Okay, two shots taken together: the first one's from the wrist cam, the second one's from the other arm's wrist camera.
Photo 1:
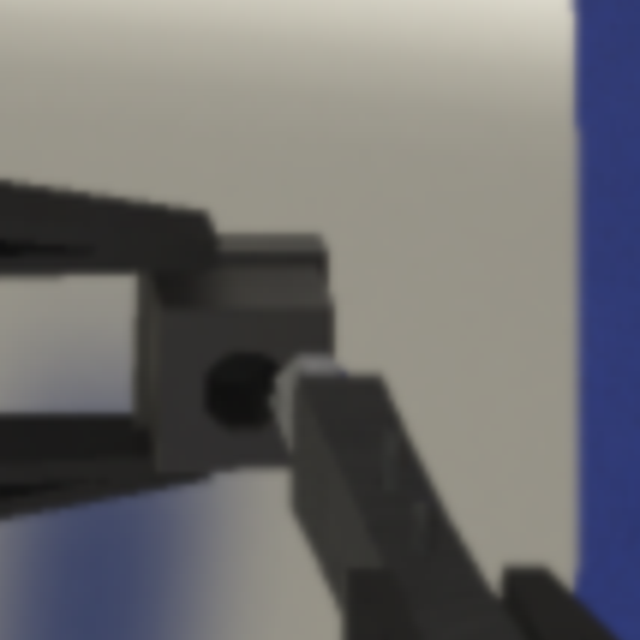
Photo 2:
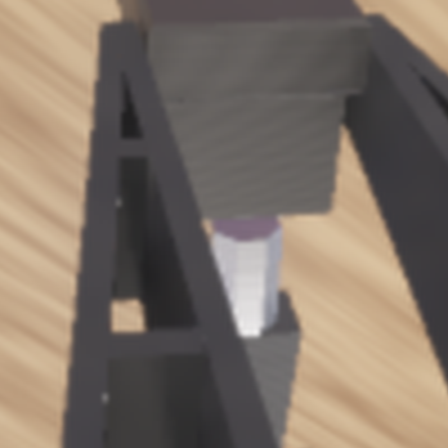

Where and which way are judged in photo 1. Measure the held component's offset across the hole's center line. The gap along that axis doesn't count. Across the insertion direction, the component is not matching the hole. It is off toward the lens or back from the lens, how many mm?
Toward the lens, 2.1 mm.
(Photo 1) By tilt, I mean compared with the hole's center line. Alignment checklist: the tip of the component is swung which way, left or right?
left
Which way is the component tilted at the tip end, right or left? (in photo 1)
Left
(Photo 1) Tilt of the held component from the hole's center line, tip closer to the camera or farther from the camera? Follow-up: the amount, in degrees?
farther, 1.5 deg
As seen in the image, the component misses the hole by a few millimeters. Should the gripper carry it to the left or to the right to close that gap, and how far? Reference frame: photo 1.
To the left, 6.9 mm
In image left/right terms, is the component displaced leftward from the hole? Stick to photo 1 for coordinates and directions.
No
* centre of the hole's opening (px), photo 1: (245, 392)
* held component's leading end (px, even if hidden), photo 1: (312, 391)
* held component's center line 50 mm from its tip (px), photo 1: (407, 596)
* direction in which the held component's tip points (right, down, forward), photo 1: [-0.03, -0.34, 0.94]
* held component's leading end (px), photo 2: (245, 221)
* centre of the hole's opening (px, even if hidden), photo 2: (225, 172)
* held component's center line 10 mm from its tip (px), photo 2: (241, 287)
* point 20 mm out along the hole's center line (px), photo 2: (213, 314)
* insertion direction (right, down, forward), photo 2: [0.00, -0.93, -0.37]
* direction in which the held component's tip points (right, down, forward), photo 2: [-0.04, -0.92, -0.39]
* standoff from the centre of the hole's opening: 10.8 mm
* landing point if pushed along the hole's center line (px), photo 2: (252, 144)
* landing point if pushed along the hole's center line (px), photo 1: (298, 355)
